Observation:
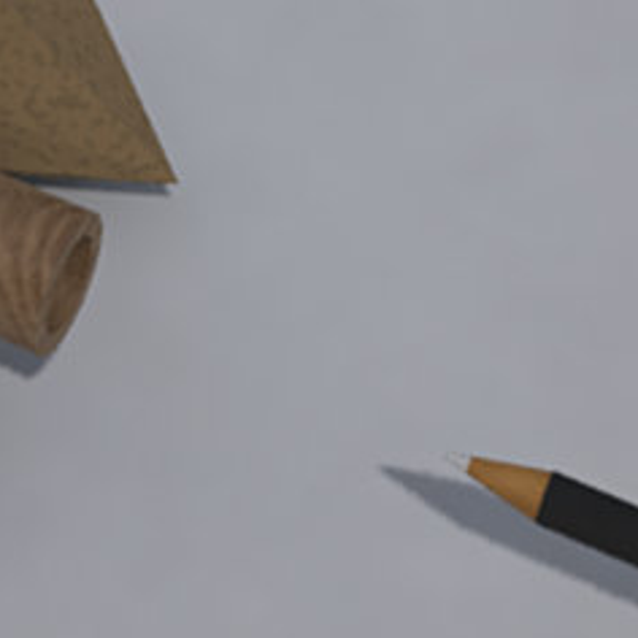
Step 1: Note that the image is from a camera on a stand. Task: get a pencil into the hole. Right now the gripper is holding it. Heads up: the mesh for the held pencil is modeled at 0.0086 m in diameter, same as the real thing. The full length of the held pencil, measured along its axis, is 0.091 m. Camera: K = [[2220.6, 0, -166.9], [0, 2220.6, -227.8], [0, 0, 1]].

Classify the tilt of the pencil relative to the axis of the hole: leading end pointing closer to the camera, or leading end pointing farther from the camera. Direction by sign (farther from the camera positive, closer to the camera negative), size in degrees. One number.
0
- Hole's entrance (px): (69, 284)
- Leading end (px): (444, 454)
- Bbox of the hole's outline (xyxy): [46, 235, 92, 334]
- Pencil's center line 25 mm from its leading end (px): (622, 530)
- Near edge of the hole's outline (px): (56, 279)
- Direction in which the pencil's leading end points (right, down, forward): [-0.86, -0.29, 0.43]
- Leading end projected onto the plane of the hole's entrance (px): (66, 291)
